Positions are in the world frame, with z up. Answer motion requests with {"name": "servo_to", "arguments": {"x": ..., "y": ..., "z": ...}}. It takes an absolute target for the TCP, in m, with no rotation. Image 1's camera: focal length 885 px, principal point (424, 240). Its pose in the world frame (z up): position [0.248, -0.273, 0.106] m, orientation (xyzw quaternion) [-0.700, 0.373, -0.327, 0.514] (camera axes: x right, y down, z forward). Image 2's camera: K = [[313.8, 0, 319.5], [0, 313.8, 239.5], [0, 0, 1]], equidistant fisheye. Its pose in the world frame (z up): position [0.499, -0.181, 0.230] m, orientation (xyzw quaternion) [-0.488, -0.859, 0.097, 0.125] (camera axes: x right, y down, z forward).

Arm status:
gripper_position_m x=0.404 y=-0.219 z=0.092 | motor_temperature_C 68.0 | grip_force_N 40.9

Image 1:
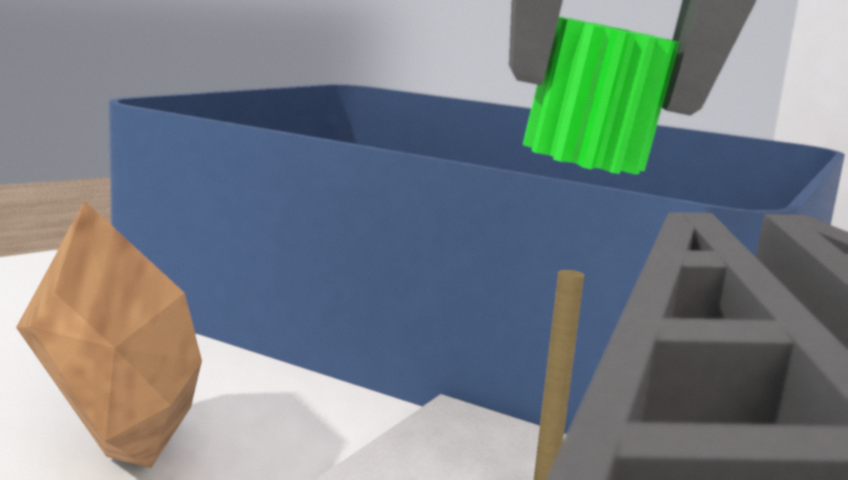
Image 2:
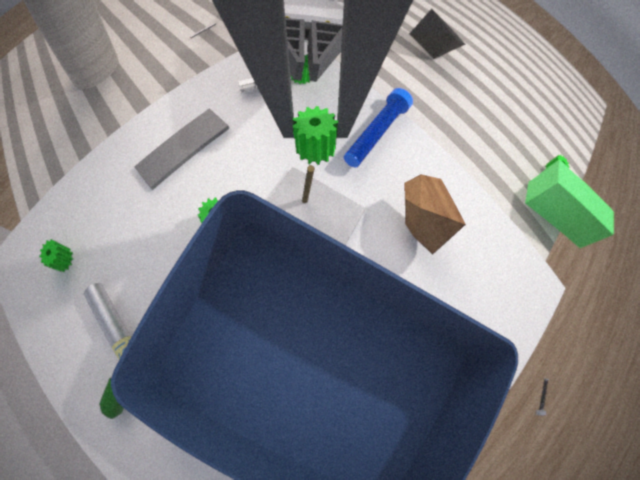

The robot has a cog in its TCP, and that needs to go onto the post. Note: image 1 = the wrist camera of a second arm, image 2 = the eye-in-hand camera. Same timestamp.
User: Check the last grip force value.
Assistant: 40.9 N
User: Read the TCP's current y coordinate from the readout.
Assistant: -0.219 m
